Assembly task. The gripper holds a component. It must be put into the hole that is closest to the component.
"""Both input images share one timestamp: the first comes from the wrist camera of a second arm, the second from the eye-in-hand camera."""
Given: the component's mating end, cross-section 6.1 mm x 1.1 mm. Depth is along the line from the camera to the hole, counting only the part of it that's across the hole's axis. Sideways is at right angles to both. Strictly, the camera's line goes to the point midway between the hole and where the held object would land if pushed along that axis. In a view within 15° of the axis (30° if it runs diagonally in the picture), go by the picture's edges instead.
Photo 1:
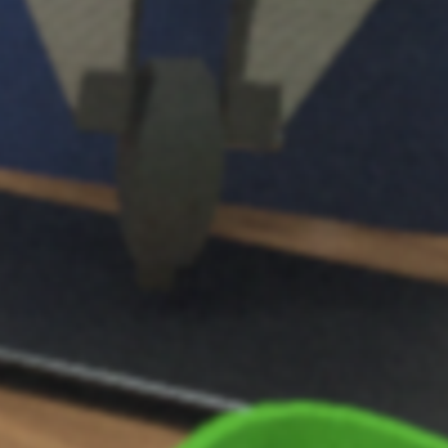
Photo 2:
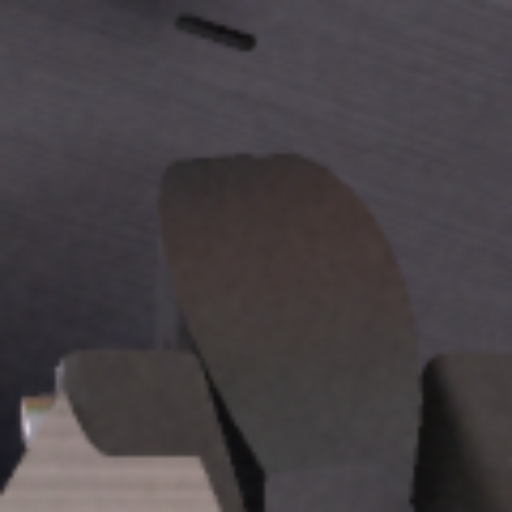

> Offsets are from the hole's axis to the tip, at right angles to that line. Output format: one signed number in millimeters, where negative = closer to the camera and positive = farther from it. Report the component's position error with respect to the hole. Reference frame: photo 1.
4.9
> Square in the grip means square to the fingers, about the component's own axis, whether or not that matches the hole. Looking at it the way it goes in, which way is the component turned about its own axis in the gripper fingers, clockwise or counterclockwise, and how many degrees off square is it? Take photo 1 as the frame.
8° counterclockwise
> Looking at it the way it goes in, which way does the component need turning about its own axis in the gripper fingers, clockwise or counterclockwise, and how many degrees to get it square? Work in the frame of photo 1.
8° clockwise
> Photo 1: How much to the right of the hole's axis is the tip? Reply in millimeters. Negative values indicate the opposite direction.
0.8
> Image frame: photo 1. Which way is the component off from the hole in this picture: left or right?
right
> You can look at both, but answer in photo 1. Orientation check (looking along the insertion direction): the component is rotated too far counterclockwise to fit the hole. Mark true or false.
True
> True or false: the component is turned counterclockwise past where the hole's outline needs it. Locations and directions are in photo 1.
True
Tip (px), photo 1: (154, 286)
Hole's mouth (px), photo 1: (141, 353)
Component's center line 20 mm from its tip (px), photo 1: (168, 164)
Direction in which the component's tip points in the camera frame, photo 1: [-0.10, 0.81, 0.59]
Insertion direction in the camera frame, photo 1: [-0.10, 0.81, 0.59]
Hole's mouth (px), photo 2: (216, 32)
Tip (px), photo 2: (212, 163)
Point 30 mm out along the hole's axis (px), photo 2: (317, 297)
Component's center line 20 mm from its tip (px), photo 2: (277, 350)
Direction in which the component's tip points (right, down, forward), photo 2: [-0.02, -0.63, 0.78]
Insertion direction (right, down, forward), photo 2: [-0.02, -0.63, 0.78]
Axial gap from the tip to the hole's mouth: 9.3 mm
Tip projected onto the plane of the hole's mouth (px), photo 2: (186, 88)
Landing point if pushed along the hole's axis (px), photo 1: (148, 339)
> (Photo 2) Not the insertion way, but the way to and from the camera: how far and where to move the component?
3.7 mm closer to the camera
